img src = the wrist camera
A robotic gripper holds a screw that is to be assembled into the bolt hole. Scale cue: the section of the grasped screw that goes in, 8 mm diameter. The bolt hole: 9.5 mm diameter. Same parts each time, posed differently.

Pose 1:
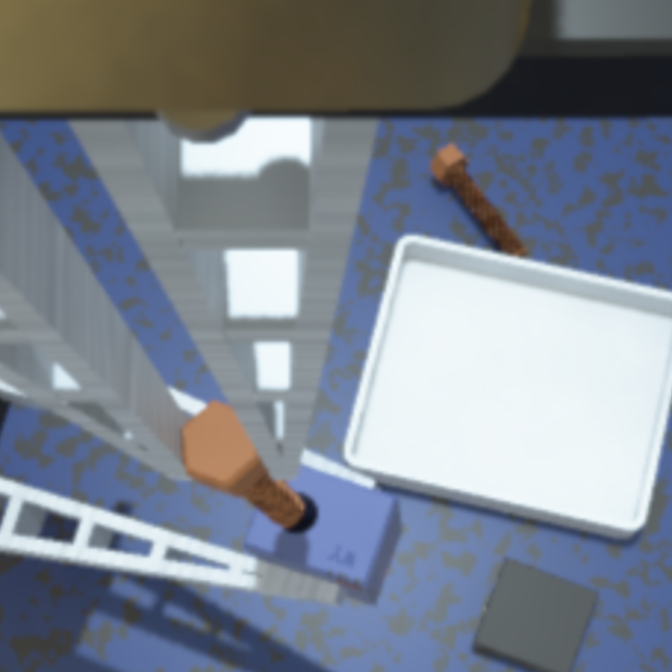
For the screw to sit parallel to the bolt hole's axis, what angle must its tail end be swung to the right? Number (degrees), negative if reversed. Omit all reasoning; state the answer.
+3.0
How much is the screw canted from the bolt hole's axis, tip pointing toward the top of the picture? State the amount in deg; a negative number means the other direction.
0.0
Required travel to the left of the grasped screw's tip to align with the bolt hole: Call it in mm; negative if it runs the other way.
-1.1
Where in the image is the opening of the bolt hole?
(297, 513)

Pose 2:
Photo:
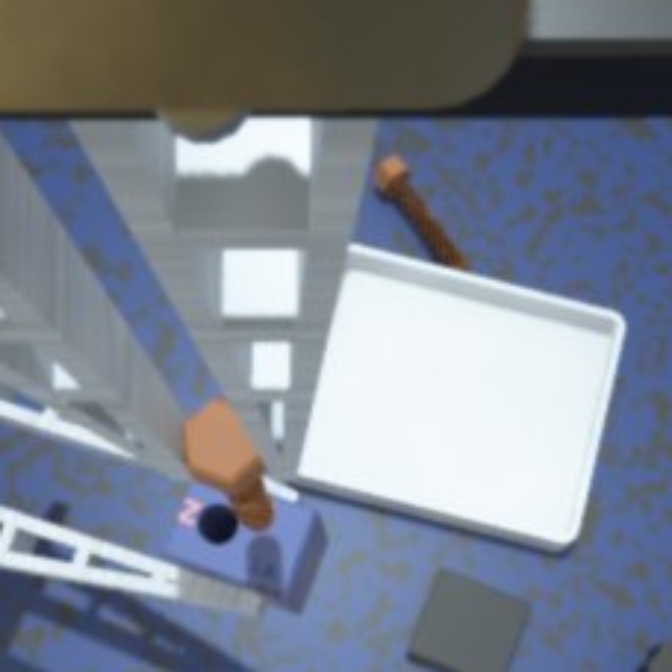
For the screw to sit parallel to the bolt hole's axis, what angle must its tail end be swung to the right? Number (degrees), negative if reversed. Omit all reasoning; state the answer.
-1.6
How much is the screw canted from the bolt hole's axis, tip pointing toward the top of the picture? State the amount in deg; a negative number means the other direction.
-1.7
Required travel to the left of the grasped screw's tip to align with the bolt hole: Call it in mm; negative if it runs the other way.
+10.6
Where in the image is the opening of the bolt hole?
(217, 524)

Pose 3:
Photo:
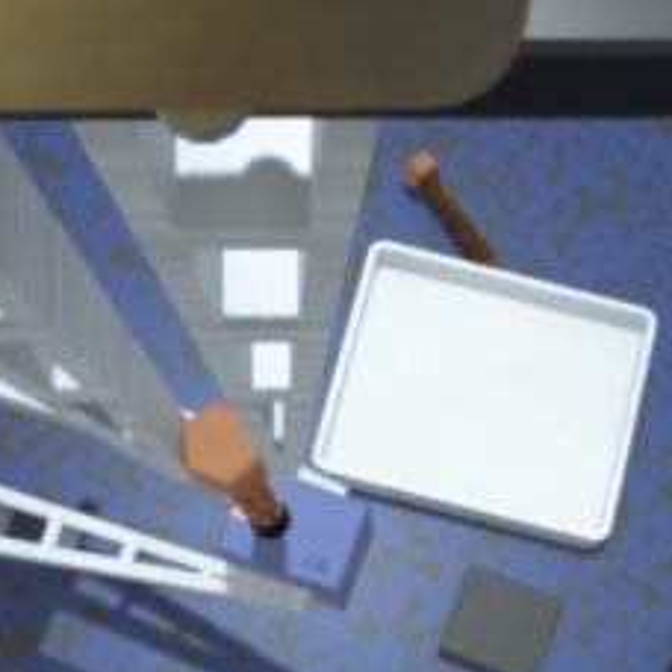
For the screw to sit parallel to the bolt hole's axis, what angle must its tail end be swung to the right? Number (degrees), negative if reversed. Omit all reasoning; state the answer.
0.0
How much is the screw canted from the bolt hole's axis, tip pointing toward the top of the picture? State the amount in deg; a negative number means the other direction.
0.0
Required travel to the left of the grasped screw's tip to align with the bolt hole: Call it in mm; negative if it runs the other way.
0.0
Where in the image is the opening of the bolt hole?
(270, 518)

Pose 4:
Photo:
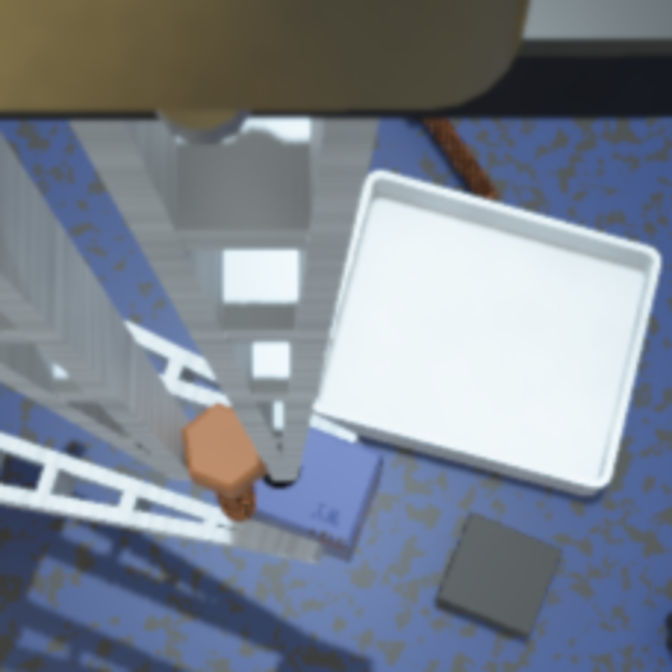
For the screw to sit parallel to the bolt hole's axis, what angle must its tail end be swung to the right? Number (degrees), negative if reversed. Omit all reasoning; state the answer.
-4.7
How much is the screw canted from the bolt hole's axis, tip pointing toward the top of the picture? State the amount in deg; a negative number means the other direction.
-2.0
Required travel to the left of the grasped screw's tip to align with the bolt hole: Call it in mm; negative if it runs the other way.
-8.5
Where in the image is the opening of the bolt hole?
(279, 467)
